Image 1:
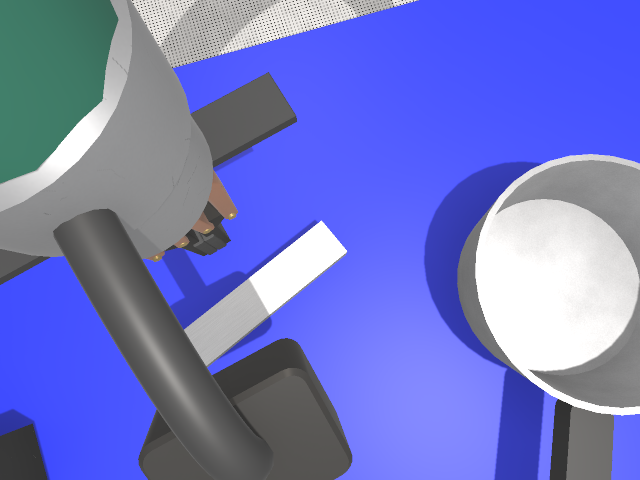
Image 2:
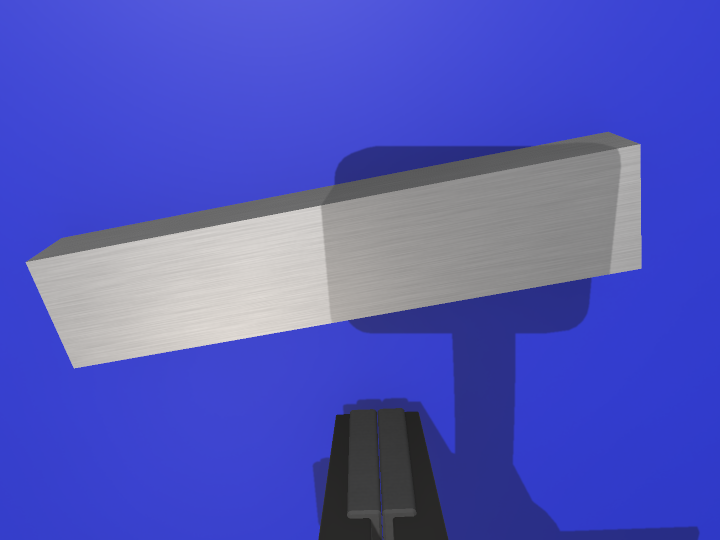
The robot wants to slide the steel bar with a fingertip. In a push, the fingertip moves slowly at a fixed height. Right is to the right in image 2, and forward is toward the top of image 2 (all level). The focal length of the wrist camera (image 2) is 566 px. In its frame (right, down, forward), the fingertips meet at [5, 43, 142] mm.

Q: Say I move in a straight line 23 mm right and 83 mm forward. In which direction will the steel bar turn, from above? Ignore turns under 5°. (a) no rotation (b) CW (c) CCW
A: c
